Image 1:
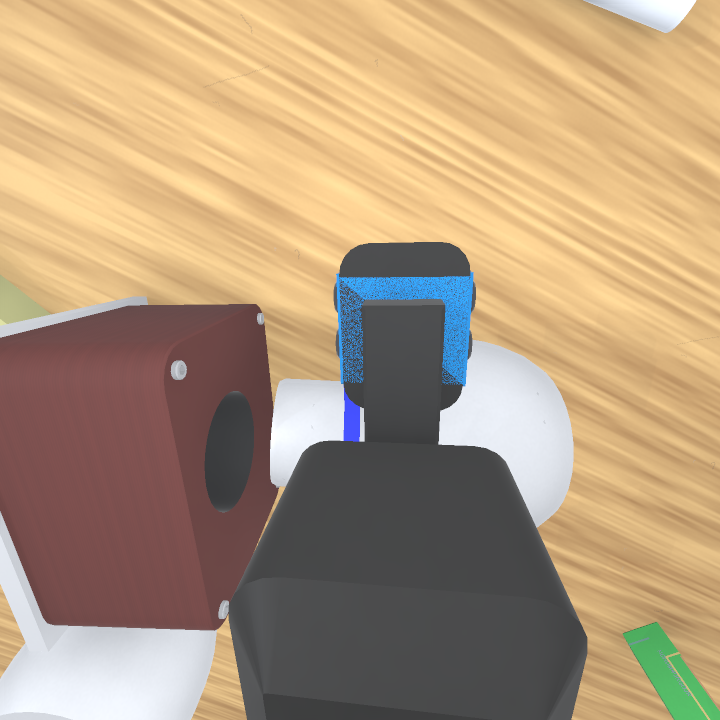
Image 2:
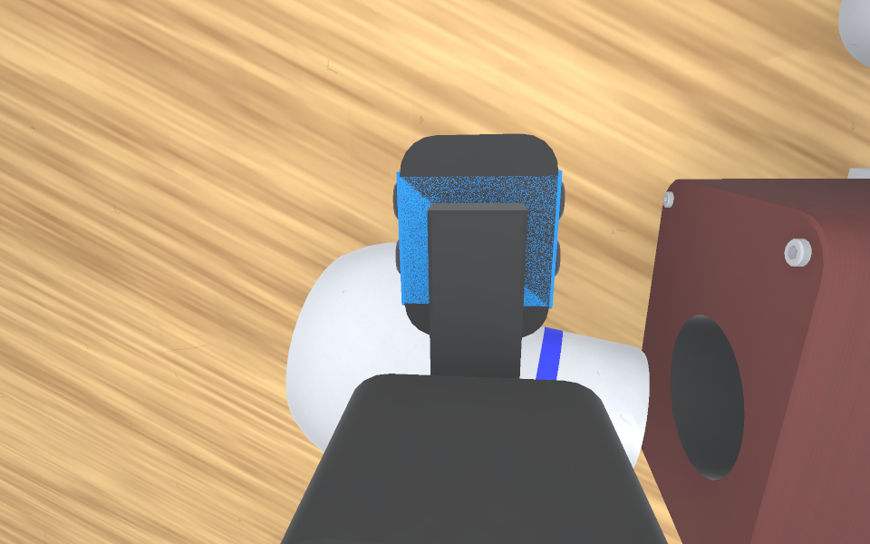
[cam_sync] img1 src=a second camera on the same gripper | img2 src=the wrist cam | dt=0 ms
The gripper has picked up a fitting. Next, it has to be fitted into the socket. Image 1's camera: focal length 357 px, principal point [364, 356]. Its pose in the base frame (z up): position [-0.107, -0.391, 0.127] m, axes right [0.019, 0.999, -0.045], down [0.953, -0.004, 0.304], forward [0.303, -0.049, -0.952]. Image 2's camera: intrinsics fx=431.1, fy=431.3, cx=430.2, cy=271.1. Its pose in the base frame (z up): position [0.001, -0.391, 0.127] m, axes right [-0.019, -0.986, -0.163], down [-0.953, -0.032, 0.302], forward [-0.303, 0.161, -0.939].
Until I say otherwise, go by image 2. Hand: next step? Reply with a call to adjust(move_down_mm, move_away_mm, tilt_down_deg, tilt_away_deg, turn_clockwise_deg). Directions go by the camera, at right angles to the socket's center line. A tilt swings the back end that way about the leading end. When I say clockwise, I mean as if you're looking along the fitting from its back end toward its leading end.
adjust(-5.1, -3.2, 10, -4, 0)
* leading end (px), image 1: [277, 430]
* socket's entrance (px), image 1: [233, 449]
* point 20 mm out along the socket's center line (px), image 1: [303, 449]
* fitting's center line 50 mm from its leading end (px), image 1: [450, 436]
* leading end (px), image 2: [630, 412]
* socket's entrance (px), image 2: [700, 393]
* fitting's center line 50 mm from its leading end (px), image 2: [417, 358]
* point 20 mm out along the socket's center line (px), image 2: [601, 386]
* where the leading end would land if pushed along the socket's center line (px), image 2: [696, 418]
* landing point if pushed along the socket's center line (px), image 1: [230, 430]
